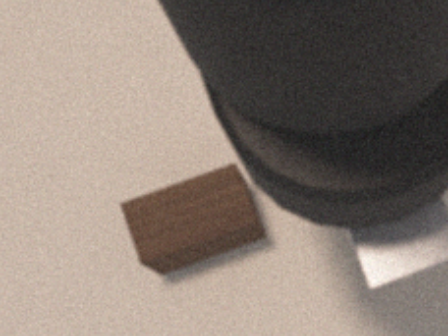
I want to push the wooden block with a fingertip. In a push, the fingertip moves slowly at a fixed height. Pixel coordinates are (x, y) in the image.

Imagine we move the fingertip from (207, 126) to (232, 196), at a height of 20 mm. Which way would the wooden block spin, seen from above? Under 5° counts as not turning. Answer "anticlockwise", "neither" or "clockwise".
clockwise
